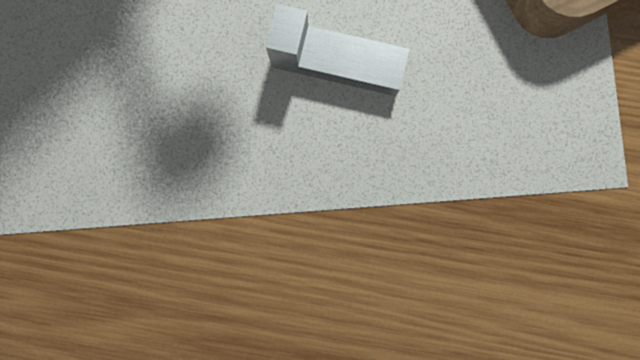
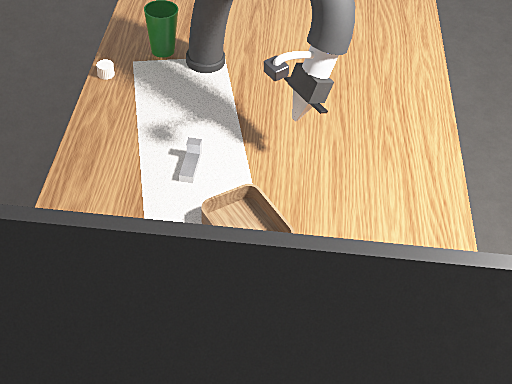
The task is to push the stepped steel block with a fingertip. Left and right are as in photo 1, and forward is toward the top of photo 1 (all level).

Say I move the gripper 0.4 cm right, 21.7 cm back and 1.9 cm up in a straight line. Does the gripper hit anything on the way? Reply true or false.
false
